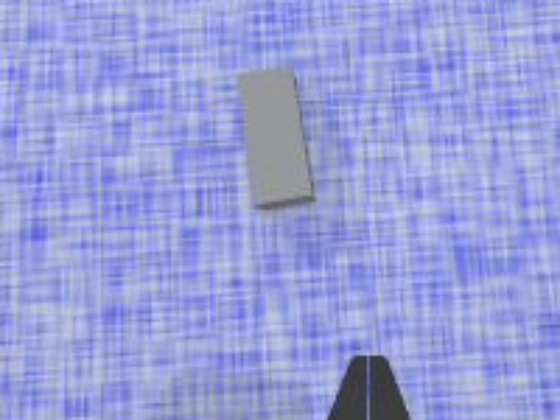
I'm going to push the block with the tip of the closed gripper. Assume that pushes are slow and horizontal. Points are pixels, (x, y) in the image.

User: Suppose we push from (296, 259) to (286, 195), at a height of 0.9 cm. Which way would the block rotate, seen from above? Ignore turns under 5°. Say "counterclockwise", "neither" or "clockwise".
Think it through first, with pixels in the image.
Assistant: In the image, it goes mostly up.
The center of mass is at (276, 139).
The push's line passes through the center of mass.
Pushing up, through the center of mass, slides it with almost no turn.
Answer: neither
